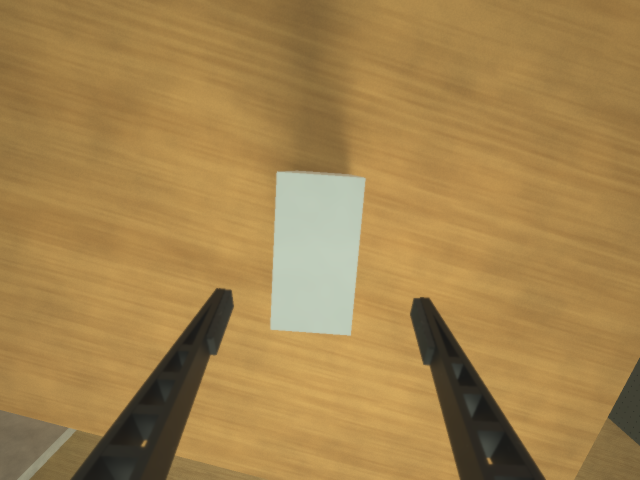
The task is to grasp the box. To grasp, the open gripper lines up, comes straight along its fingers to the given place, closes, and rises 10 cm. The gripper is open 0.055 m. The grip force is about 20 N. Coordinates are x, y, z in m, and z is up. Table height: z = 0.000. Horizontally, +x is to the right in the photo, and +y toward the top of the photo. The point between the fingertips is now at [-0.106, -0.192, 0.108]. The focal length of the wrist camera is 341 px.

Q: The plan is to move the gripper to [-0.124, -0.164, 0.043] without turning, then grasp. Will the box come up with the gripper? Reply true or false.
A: false
